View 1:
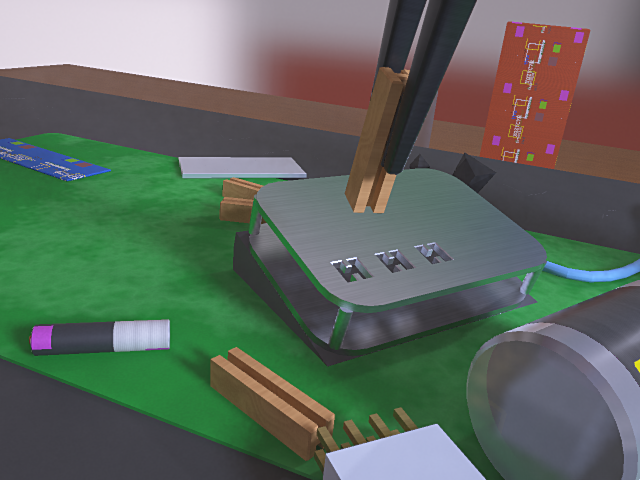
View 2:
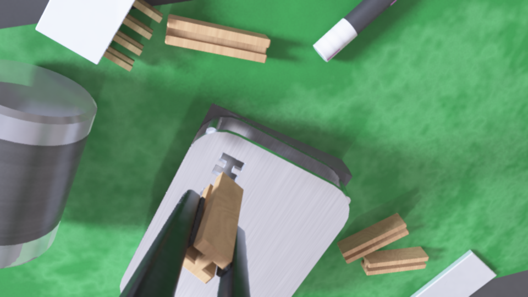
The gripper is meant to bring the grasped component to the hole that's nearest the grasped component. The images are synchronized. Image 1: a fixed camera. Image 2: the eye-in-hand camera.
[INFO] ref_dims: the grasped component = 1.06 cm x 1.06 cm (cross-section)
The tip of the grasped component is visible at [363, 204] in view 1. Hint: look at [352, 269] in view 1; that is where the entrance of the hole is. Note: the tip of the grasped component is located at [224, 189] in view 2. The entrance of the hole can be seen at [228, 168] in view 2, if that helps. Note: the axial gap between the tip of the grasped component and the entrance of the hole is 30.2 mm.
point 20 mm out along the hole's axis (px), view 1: [366, 225]
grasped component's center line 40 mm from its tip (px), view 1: [398, 90]
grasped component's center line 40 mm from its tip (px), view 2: [206, 252]
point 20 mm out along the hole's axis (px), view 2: [223, 189]
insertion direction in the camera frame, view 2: [0.01, -0.37, 0.93]
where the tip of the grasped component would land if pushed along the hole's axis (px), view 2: [231, 157]
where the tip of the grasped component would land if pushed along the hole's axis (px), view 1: [342, 274]
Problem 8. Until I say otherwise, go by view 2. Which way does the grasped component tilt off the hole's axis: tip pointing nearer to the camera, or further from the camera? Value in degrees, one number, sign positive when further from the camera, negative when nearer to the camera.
2
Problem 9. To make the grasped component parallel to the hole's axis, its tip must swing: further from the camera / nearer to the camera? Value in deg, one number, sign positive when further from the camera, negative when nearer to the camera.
-2
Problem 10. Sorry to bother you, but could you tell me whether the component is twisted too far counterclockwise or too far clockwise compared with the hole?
Clockwise
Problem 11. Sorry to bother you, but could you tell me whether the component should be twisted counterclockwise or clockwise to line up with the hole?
Counterclockwise
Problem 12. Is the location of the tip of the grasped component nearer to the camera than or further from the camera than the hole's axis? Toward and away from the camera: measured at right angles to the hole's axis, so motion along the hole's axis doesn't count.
nearer
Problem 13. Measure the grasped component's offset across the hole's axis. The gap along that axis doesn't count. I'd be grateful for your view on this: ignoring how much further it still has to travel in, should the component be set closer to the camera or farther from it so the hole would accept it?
farther
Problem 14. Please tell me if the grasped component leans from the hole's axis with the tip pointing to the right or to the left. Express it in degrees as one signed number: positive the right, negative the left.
1
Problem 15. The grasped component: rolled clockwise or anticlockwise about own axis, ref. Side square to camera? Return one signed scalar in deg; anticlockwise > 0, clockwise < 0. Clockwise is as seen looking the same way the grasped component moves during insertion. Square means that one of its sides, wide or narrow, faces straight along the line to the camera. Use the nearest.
-28
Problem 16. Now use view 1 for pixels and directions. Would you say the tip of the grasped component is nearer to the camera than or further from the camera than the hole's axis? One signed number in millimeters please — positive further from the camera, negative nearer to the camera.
-4.9
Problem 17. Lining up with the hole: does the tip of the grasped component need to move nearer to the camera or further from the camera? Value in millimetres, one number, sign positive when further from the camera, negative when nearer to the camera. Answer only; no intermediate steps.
4.9
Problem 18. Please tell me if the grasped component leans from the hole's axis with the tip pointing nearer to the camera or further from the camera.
further
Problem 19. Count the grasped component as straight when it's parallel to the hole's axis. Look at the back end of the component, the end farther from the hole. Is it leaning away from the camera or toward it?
Toward it
